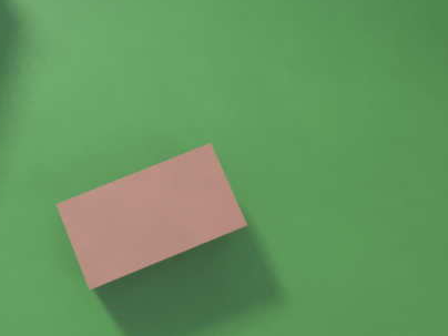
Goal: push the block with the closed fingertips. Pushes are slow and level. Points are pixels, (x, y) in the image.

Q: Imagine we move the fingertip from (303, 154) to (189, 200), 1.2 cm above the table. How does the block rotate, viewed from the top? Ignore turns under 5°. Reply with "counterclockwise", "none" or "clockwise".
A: none

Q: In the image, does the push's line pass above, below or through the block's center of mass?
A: Through it

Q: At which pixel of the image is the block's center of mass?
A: (148, 217)

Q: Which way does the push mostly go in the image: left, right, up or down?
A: left
